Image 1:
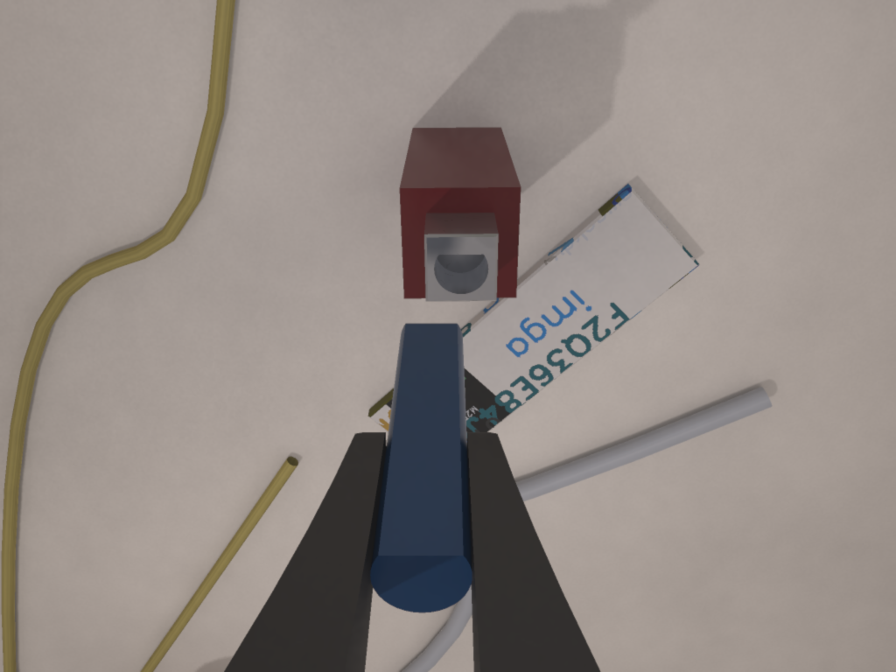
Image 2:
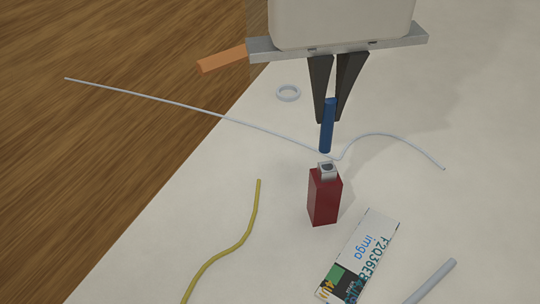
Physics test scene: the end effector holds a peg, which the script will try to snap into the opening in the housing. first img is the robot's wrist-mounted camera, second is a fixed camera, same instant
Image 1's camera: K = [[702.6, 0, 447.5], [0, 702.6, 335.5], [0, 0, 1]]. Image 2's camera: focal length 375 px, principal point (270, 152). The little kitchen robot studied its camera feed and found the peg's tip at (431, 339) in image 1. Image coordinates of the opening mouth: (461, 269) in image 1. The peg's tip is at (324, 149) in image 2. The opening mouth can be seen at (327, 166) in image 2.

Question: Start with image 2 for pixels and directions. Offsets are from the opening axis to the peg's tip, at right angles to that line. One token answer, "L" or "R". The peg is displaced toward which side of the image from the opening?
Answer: L
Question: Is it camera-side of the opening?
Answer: Yes.
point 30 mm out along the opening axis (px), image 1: (465, 357)
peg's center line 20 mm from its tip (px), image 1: (428, 419)
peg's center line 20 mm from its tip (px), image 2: (326, 128)
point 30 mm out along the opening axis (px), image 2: (330, 137)
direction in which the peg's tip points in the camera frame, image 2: [0.02, 0.71, 0.70]
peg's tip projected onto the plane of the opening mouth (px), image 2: (322, 169)
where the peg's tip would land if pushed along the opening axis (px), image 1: (434, 281)
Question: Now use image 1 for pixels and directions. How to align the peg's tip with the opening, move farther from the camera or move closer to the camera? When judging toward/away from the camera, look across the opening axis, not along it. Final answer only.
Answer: closer
